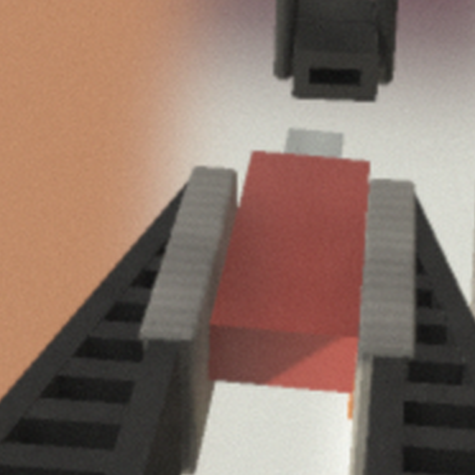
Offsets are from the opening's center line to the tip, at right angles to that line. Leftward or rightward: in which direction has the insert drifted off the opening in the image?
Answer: Leftward

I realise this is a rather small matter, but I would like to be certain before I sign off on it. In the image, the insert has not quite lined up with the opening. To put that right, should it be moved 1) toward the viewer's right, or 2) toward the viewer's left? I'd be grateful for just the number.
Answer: 1

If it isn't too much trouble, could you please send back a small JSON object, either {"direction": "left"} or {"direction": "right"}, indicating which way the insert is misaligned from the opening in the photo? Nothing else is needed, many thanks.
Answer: {"direction": "left"}

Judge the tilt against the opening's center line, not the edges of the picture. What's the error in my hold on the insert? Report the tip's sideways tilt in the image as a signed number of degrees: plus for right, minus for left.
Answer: 3°

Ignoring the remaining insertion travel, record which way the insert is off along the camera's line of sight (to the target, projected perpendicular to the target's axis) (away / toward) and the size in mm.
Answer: Toward, 0.6 mm

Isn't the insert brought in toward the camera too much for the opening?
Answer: Yes

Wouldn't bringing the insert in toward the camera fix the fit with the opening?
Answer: No
